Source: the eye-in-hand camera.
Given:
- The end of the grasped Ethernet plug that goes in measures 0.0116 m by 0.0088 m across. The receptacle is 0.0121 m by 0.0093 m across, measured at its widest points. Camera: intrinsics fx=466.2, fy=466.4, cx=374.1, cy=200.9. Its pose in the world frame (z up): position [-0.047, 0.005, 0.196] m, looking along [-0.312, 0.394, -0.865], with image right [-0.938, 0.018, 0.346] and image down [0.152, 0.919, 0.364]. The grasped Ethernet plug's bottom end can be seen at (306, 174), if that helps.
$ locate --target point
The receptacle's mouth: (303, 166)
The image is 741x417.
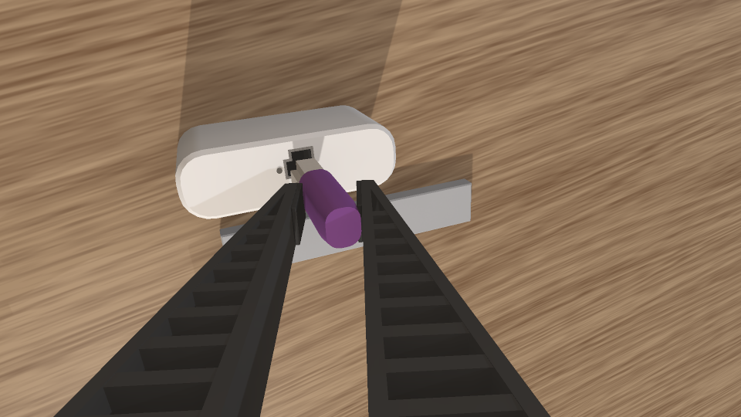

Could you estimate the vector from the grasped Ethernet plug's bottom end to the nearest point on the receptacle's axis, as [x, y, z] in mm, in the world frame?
[0.1, -1.6, 0.0]
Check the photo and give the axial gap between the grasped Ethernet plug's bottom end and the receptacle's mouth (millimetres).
4.7
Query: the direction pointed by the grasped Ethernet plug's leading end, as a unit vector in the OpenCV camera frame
[-0.35, -0.36, 0.86]
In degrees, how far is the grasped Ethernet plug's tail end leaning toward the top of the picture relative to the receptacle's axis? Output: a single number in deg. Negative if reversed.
0
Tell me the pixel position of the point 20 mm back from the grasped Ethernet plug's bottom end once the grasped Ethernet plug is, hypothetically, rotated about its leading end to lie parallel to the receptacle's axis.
(320, 194)
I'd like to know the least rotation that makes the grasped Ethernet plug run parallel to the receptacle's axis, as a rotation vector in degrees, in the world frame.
[0, 0, 0]
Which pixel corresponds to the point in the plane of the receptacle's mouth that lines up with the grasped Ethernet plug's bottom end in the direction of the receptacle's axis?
(303, 170)
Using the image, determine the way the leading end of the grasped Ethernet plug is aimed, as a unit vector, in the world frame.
[0.00, 0.00, -1.00]
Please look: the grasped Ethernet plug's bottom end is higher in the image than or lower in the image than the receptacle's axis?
lower
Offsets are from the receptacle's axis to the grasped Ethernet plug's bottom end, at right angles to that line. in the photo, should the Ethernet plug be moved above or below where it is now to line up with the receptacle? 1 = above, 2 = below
1
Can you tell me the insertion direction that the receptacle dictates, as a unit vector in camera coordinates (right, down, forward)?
[-0.35, -0.36, 0.86]
